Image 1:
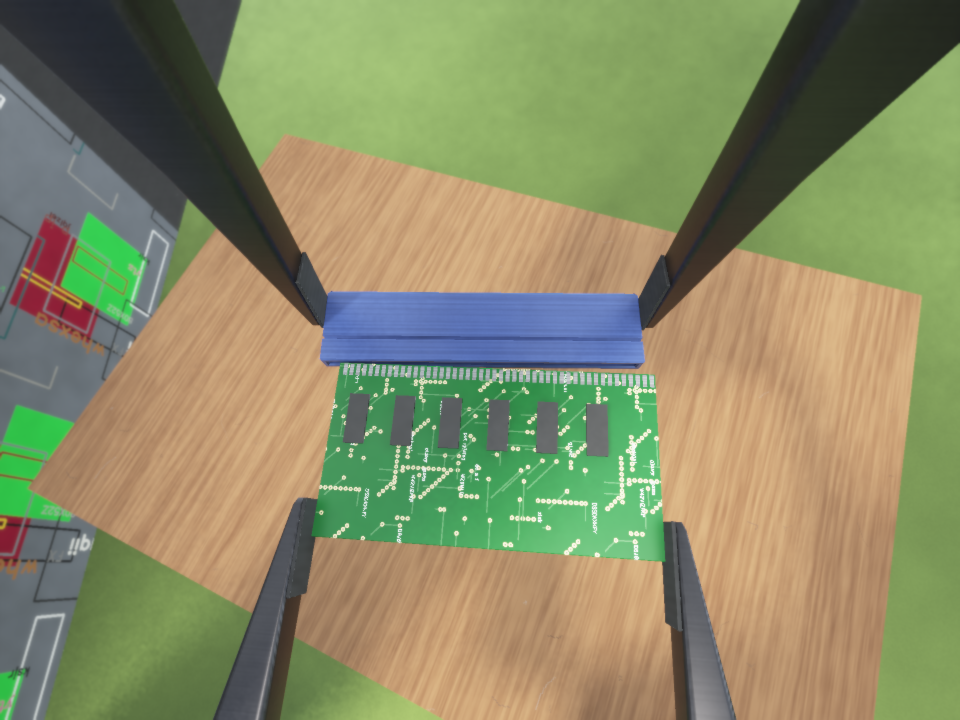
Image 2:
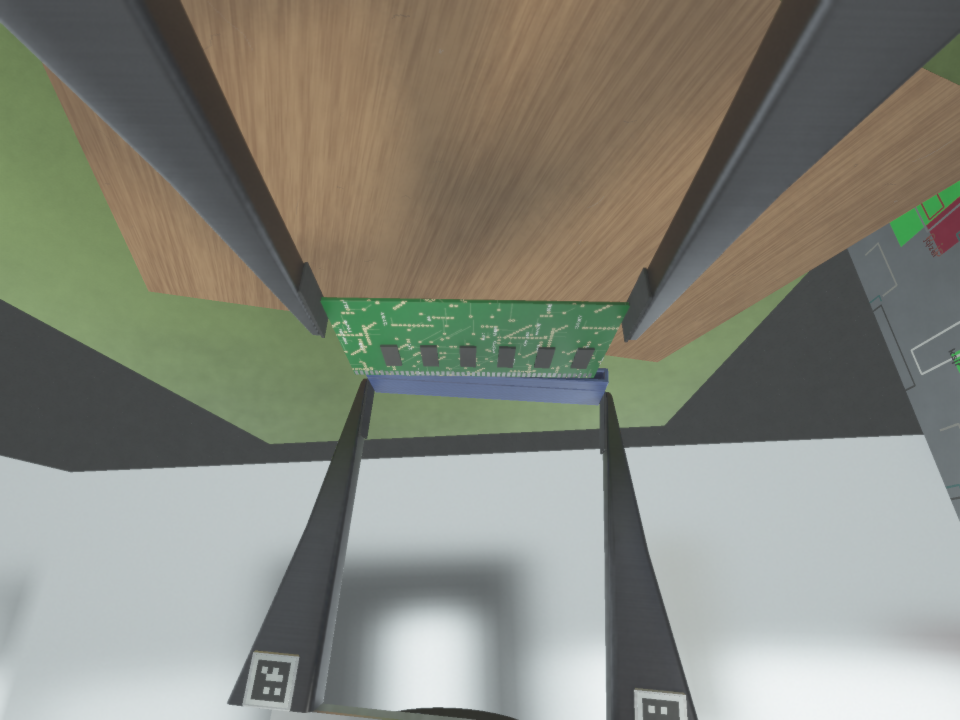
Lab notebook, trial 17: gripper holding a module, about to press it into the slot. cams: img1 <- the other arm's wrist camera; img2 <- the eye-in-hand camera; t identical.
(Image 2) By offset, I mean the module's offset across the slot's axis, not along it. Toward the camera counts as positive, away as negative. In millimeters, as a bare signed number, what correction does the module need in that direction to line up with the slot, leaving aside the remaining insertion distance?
-3.7
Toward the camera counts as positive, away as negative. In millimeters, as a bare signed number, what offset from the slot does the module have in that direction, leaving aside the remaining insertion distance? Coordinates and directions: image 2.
3.7
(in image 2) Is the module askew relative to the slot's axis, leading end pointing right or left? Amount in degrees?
Left, 3°
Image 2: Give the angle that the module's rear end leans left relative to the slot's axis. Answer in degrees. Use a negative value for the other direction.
-3
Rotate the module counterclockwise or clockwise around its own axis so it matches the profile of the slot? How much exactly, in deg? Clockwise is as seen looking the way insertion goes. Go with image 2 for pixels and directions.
Clockwise, 4°
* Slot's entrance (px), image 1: (482, 364)
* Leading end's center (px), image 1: (493, 368)
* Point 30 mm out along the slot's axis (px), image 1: (481, 461)
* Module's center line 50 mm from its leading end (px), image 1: (482, 544)
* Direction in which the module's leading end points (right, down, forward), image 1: [0.06, -0.94, 0.33]
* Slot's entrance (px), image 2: (484, 368)
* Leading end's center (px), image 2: (474, 374)
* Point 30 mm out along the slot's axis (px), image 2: (481, 329)
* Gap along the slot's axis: 2.7 mm
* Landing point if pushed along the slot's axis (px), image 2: (474, 377)
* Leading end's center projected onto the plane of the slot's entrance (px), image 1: (493, 360)
